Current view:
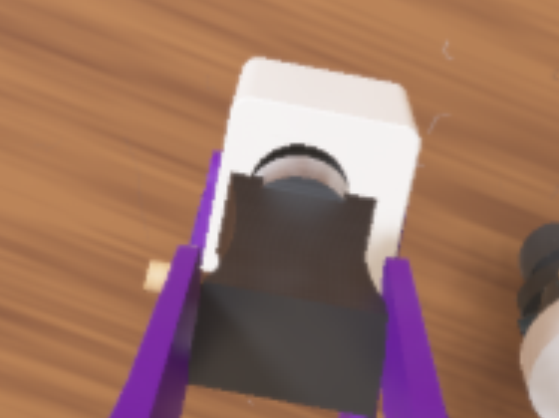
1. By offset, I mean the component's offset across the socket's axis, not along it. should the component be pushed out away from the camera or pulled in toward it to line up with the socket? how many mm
pushed out away from the camera, 7.0 mm
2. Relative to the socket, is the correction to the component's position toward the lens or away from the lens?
Away from the lens
